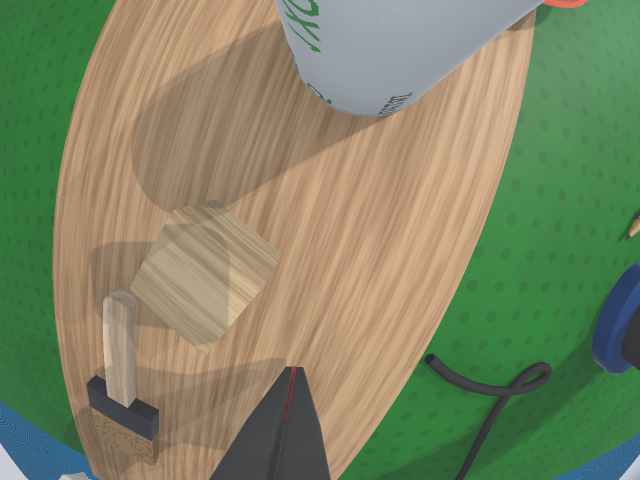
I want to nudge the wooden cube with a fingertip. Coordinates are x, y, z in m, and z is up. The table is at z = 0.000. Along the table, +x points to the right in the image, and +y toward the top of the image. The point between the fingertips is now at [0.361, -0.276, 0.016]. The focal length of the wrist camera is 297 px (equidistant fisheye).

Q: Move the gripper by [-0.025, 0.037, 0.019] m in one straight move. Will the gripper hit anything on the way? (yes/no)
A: yes

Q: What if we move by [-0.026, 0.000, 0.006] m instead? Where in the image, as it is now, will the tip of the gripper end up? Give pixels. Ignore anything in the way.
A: [239, 374]
